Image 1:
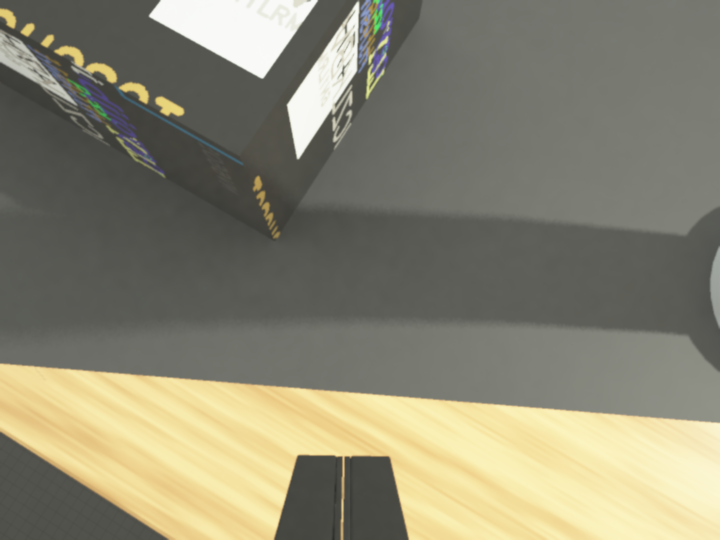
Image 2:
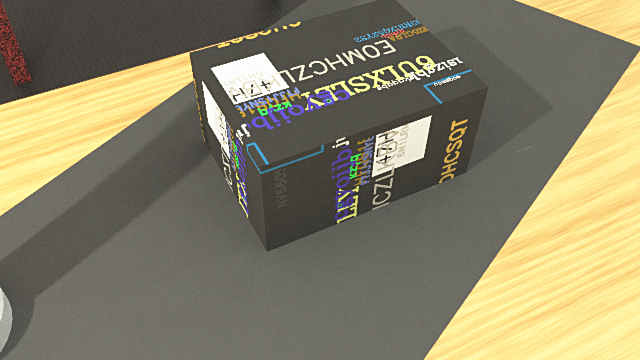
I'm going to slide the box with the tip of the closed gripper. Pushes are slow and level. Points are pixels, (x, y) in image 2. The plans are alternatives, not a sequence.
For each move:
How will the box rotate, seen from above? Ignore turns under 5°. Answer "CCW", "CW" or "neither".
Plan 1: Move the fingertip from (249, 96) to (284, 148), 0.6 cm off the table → CCW
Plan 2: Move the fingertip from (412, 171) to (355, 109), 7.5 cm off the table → neither
